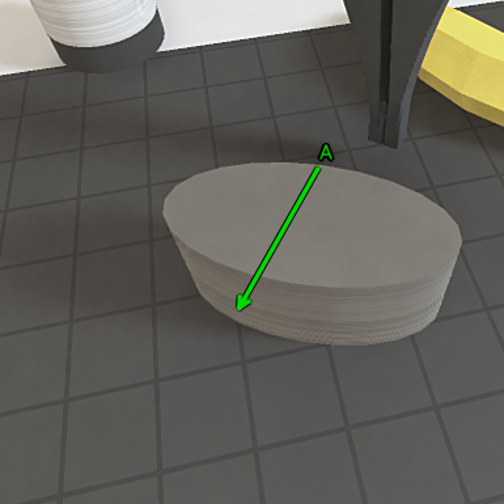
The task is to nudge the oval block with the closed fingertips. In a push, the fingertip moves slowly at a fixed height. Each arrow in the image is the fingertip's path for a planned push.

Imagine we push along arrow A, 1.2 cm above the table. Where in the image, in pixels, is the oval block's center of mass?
(311, 255)

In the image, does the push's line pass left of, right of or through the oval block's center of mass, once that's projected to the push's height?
Left of it

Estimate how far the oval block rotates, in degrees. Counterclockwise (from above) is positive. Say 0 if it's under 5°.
51
